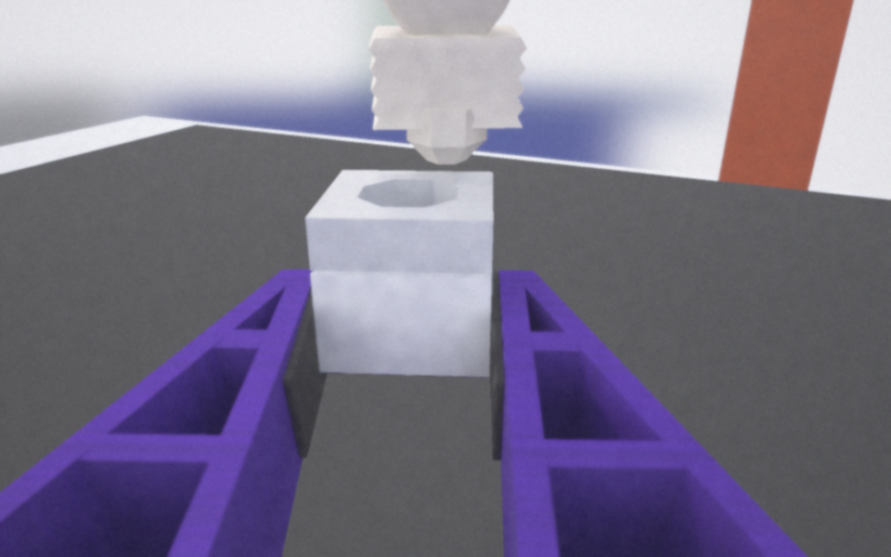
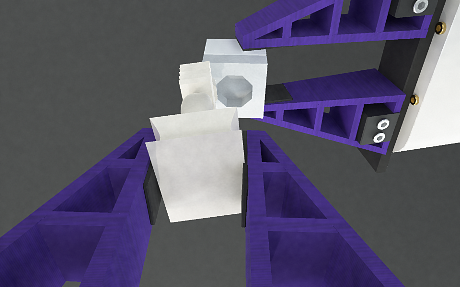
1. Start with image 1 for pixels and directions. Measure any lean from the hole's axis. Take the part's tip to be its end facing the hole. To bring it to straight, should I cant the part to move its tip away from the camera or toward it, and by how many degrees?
Tip toward the camera, 6°
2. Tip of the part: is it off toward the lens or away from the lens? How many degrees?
Away from the lens, 6°
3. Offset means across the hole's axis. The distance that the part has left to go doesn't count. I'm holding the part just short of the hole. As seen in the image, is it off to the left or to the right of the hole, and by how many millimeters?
To the right, 5.8 mm
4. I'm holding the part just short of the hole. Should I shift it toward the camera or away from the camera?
I should shift it toward the camera.
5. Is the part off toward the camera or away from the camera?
away from the camera
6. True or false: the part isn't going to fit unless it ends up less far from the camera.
True
